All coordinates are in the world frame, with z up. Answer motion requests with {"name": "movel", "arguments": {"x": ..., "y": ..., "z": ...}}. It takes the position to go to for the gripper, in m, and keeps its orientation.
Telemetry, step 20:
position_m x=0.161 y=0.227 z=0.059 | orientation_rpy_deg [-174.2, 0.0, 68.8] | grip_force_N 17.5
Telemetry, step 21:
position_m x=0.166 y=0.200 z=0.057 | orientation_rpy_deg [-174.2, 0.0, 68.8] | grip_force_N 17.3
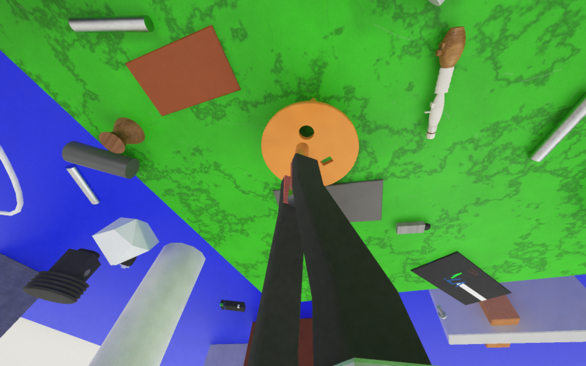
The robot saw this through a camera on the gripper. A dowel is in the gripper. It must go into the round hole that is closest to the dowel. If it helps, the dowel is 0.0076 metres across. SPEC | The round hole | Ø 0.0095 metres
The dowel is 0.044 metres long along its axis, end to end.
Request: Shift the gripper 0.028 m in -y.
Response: {"name": "movel", "arguments": {"x": 0.166, "y": 0.172, "z": 0.057}}
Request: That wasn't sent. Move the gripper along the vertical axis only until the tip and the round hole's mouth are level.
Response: {"name": "movel", "arguments": {"x": 0.166, "y": 0.200, "z": 0.046}}
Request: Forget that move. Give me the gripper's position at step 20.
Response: x=0.161 y=0.227 z=0.059
